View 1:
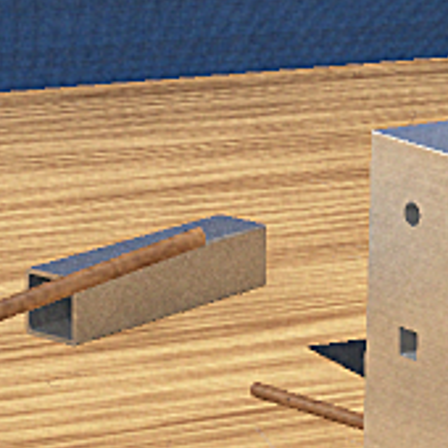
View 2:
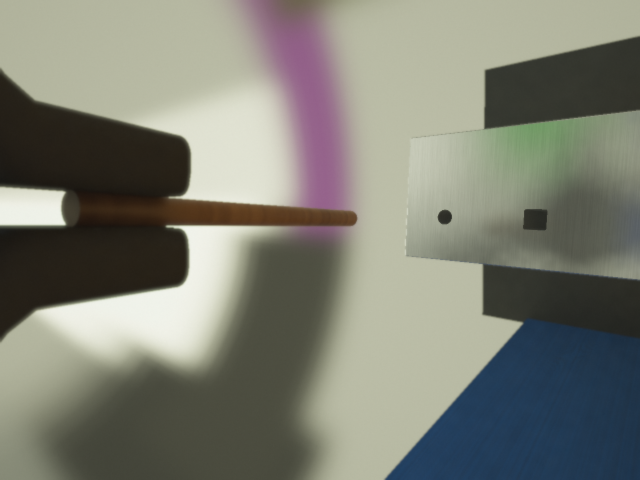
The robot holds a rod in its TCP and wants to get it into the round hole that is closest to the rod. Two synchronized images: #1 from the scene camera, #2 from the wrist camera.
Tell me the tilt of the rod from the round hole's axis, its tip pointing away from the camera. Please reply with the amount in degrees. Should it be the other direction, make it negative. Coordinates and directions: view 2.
+11

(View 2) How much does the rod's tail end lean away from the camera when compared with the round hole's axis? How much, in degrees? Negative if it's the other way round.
-11

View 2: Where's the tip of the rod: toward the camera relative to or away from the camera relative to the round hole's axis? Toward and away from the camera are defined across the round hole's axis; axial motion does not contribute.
Away

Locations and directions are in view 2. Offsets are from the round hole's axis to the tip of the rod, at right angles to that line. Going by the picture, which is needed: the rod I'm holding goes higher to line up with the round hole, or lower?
higher

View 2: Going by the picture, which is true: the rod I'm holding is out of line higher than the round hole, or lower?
lower
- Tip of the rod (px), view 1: (200, 236)
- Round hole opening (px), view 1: (412, 214)
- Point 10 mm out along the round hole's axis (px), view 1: (376, 219)
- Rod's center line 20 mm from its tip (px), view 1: (120, 266)
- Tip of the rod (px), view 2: (350, 218)
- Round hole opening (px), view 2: (444, 217)
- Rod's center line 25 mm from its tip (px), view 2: (297, 216)
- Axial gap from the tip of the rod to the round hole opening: 5.5 cm
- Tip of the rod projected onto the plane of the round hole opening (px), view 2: (439, 221)
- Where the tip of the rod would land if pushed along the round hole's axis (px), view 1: (407, 204)

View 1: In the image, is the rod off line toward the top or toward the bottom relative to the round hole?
Toward the top

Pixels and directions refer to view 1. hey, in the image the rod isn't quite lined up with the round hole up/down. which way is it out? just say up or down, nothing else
up
